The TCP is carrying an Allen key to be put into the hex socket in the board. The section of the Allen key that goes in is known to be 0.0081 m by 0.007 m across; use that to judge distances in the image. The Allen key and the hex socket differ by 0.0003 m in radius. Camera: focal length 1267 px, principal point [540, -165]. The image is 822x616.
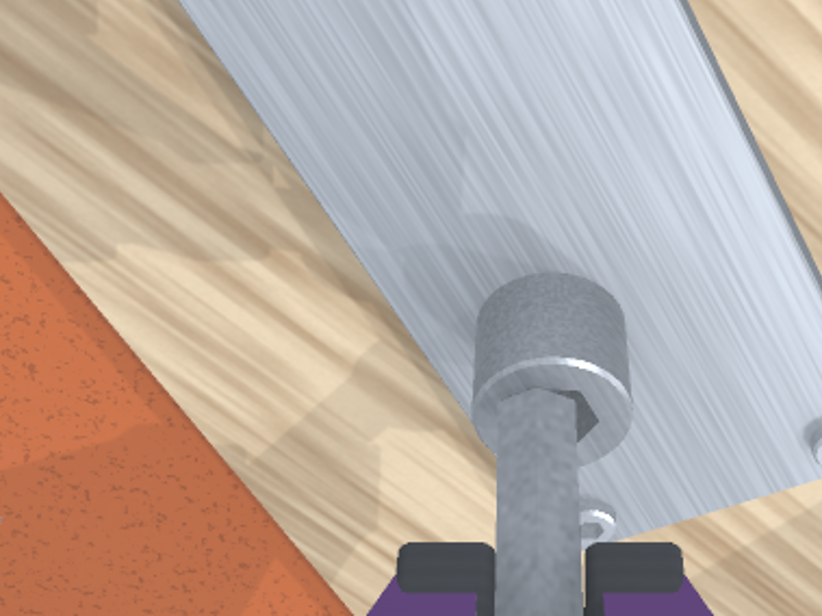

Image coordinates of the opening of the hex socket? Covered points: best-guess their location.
[552, 418]
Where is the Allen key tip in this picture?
[536, 409]
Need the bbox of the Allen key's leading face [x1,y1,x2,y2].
[503, 387, 569, 430]
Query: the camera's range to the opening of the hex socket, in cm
13.1 cm
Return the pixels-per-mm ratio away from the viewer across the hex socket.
7.5
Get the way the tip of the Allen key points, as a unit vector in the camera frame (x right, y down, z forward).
[-0.01, -0.53, 0.85]
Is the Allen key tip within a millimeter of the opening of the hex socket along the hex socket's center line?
yes
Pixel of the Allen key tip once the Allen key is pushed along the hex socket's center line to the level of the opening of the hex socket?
[536, 404]
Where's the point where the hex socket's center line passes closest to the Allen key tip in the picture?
[552, 423]
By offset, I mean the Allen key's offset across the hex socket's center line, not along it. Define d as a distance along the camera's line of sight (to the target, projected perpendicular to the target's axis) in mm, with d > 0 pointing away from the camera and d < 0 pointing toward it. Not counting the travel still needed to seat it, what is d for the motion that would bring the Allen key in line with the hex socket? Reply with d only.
1.9
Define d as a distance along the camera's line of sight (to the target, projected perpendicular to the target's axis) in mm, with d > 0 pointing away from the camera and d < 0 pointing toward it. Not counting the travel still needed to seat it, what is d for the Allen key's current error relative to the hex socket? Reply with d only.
-1.9
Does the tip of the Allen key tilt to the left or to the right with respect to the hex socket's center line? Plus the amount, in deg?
0 degrees
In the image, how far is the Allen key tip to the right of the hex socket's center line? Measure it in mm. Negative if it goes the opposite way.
-1.5
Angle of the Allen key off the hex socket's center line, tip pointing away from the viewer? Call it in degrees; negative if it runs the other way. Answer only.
-6
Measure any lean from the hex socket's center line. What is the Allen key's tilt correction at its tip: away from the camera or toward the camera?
The tip needs 6° away from the camera.
